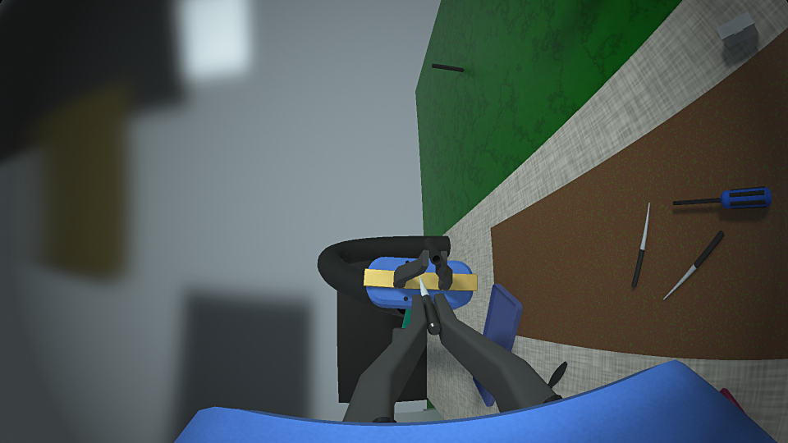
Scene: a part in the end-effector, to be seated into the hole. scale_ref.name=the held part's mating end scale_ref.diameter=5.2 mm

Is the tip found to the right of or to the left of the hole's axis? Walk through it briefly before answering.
Tip at [419, 277], hole at [436, 259]
Gap along the axis ≈ 21.9 mm
Pushed straight in, it lands at [417, 267]
Its miss has a component of 20.1 px to the left
Scale that way ≈ 1.28 px/mm
Offset = 20.1 / 1.28 = 15.7 mm
Answer: left
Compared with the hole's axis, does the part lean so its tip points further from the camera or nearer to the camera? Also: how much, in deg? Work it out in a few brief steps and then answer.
Tip at [419, 277]
50 mm back along its center line: [426, 301]
If it were straight, that would be at [426, 308]
The difference has a component of 6.8 px nearer to the camera
At about 1.62 px/mm, that's 6.8 / 1.62 = 4.2 mm
Its back end leans asin(4.2 / 50) = 5° that way, so its tip points further from the camera
Answer: further, 5 degrees
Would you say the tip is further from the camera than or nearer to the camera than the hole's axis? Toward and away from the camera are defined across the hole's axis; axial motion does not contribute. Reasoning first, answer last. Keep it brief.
Tip at [419, 277], hole at [436, 259]
Gap along the axis ≈ 21.9 mm
Pushed straight in, it lands at [417, 267]
Its miss has a component of 2.2 px further from the camera
Scale that way ≈ 1.2 px/mm
Offset = 2.2 / 1.2 = 1.8 mm
Answer: further
